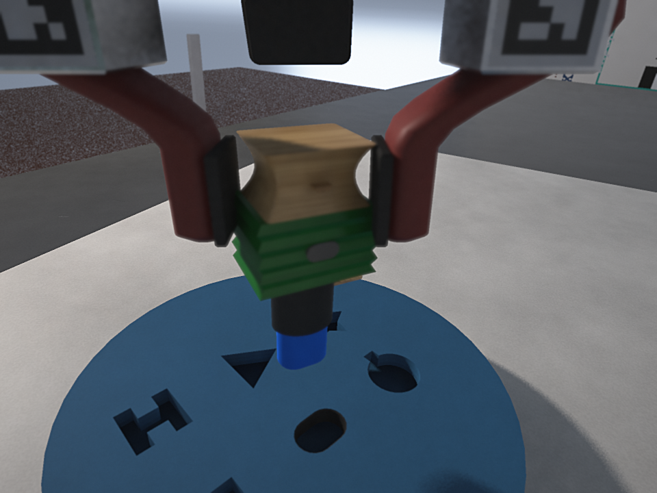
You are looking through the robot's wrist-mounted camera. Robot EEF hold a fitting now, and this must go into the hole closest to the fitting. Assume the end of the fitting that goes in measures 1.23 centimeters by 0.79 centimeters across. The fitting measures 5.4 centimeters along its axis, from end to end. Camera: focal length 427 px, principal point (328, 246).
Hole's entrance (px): (320, 429)
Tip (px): (302, 356)
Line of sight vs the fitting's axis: 47 deg
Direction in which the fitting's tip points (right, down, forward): [-0.04, 0.87, 0.48]
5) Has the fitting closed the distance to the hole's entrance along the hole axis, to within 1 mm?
No
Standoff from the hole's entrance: 19.5 mm
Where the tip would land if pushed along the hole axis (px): (300, 410)
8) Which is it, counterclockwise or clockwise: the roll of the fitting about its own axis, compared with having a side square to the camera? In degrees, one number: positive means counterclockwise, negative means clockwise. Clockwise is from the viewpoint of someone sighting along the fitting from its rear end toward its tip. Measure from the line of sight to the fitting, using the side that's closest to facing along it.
24
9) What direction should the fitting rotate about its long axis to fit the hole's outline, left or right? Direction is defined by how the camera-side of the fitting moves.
Right
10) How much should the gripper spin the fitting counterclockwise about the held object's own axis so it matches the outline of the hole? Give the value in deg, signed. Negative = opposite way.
17
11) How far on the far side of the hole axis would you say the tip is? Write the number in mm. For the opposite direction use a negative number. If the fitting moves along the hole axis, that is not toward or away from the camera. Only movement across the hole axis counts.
5.8
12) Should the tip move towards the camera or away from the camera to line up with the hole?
Towards
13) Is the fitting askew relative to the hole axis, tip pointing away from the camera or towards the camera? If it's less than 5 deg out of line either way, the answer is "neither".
neither
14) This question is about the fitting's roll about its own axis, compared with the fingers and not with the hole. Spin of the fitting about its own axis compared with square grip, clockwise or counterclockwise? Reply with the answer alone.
Counterclockwise
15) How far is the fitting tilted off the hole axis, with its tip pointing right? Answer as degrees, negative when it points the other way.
1
